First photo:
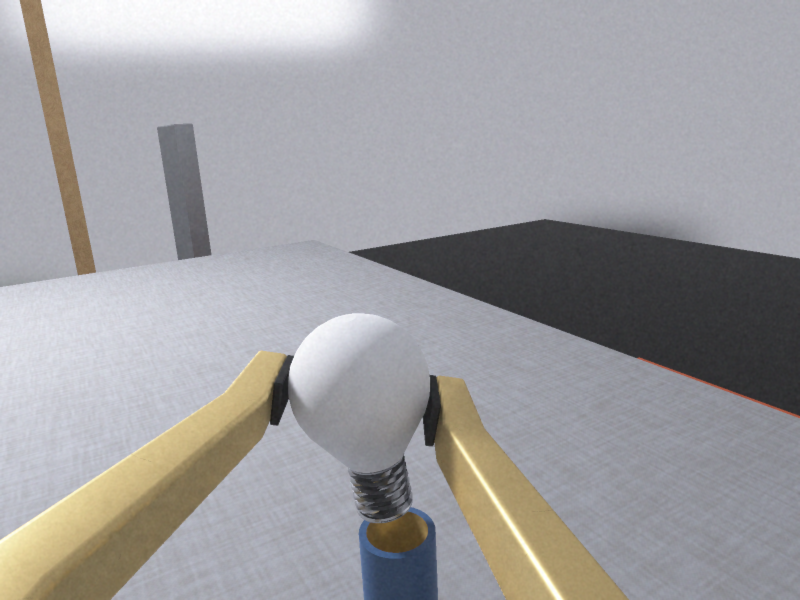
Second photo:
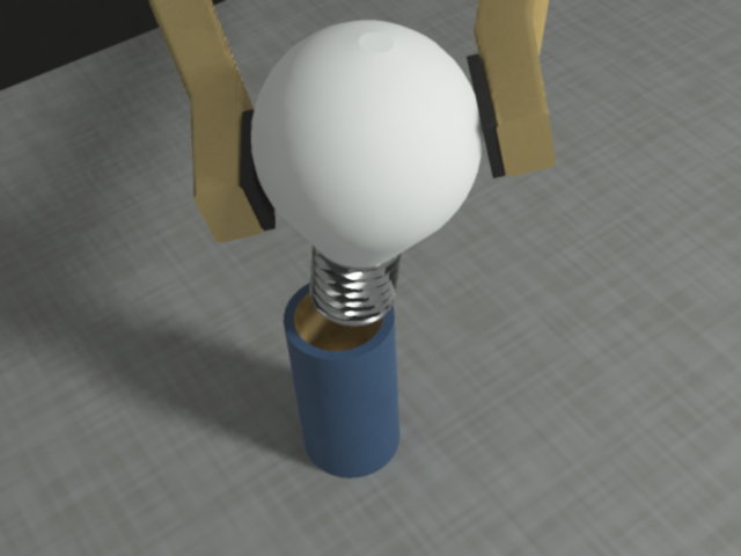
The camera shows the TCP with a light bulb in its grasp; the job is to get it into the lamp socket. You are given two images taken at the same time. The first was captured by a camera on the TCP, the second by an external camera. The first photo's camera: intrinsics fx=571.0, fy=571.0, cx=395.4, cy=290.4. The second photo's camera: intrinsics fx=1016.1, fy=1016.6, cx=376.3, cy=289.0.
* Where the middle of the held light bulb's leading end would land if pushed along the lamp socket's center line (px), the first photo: [386, 527]

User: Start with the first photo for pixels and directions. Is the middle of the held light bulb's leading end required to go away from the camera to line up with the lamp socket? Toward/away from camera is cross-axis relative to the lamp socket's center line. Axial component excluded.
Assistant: No
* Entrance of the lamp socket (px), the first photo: [397, 530]
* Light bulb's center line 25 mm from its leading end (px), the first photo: [369, 429]
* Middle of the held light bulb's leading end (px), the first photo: [385, 505]

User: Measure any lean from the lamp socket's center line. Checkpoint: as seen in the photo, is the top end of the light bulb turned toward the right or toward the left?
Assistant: left

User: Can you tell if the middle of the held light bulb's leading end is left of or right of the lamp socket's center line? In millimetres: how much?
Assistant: 3 mm left
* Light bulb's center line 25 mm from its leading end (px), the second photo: [361, 201]
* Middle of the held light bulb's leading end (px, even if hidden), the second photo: [352, 295]
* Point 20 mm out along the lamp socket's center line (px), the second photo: [331, 247]
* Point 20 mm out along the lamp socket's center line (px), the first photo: [393, 470]
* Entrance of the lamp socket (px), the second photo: [338, 315]
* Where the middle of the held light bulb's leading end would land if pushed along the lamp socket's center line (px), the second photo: [354, 320]
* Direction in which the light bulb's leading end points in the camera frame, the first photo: [0.17, 0.94, 0.28]
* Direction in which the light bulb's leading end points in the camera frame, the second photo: [-0.08, 0.67, 0.74]
